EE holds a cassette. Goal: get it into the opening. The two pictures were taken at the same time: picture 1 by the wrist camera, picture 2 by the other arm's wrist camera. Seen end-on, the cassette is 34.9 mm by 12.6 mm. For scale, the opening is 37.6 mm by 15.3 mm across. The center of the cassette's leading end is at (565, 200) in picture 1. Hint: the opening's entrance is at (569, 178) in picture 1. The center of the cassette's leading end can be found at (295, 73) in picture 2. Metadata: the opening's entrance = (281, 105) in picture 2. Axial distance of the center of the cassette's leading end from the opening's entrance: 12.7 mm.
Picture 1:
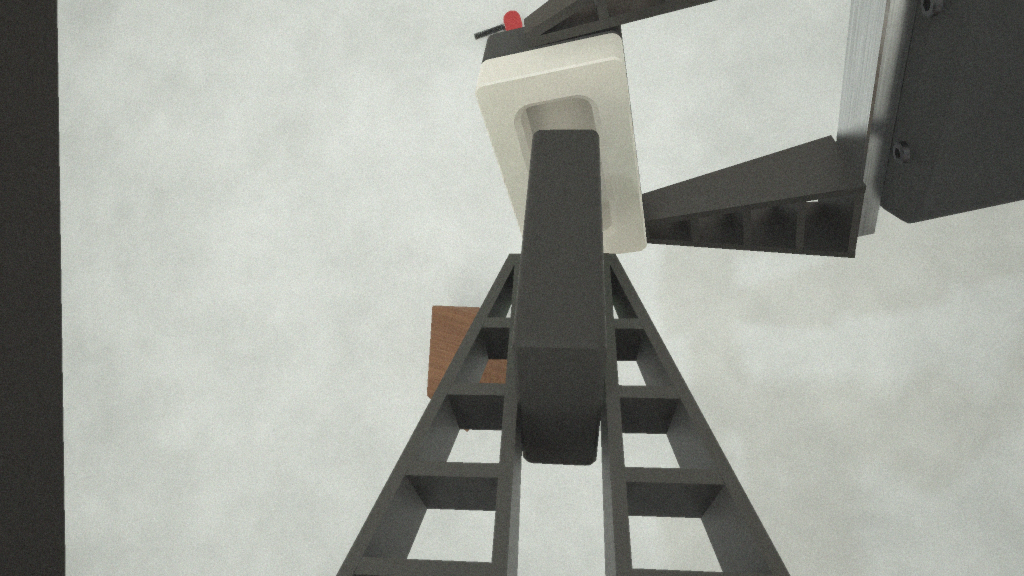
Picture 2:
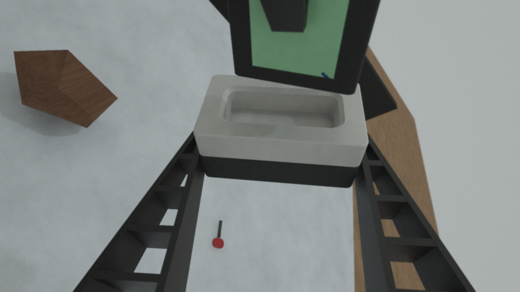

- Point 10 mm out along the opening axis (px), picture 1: (569, 206)
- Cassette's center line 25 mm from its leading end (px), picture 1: (562, 288)
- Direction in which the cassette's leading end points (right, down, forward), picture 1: [0.08, -0.74, 0.67]
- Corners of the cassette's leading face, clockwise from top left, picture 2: (248, 54), (356, 71), (351, 95), (235, 75)
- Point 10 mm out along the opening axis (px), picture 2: (282, 80)
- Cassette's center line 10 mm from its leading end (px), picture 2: (298, 42)
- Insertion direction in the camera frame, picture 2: [0.02, 0.65, 0.76]
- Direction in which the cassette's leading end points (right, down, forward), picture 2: [0.02, 0.65, 0.76]
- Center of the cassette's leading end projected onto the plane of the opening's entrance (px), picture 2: (293, 105)
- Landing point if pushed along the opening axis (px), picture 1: (566, 164)

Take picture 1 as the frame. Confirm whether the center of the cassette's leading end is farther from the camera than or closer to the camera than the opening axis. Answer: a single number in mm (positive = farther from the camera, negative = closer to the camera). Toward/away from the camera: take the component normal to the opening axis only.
-3.8

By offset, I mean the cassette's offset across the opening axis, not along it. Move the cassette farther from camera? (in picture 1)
Yes

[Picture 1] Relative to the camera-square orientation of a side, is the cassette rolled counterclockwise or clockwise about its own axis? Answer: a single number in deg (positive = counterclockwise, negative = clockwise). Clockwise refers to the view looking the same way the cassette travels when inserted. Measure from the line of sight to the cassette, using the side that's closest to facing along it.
+1

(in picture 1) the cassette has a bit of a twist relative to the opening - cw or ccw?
cw

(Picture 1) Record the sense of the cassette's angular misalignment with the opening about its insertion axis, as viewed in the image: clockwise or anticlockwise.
clockwise

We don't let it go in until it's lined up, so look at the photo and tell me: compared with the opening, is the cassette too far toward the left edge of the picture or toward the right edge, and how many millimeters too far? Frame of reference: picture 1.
Toward the left edge, 0.8 mm

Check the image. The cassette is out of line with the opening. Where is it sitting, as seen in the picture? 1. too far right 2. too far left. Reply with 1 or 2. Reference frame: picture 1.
2
